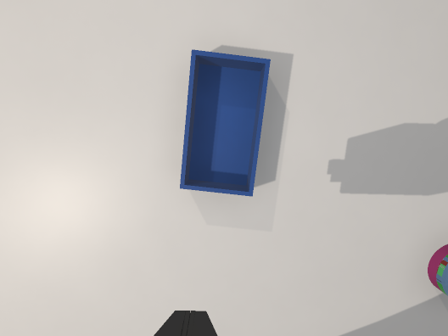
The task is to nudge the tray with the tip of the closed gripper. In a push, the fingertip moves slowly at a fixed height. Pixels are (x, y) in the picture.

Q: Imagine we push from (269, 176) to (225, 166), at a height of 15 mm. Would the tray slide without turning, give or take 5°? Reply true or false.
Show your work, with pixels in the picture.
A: In the picture, it goes mostly left.
The center of mass is at (223, 126).
The push's line passes below the center of mass.
Pushing left, below the center of mass, turns it clockwise.
Answer: false
